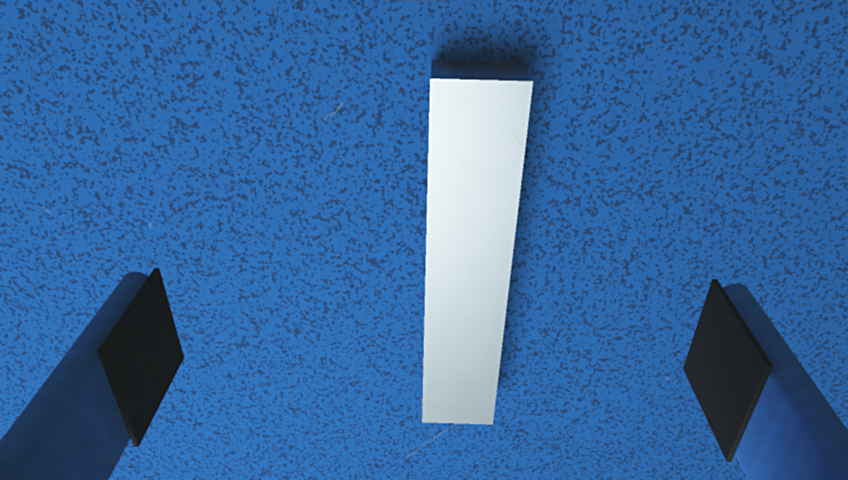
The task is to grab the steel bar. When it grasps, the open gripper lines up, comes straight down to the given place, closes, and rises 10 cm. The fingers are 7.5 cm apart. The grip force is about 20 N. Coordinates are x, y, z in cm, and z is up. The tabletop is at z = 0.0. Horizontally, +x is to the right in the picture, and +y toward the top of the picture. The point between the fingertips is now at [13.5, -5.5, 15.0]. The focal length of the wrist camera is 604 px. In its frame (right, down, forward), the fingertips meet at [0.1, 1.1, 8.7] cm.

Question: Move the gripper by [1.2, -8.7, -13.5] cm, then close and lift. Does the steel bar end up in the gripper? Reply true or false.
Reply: true

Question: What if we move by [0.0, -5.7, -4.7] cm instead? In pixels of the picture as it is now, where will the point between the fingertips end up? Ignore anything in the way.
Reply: [433, 374]

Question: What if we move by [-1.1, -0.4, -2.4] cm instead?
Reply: [371, 249]

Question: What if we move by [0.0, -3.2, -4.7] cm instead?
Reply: [434, 294]

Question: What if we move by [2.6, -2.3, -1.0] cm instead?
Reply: [578, 388]

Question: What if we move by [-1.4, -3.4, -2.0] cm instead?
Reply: [363, 383]

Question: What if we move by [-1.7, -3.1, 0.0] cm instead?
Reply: [332, 459]

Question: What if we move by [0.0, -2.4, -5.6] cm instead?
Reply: [434, 244]

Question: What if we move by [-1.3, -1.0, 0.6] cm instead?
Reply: [339, 397]
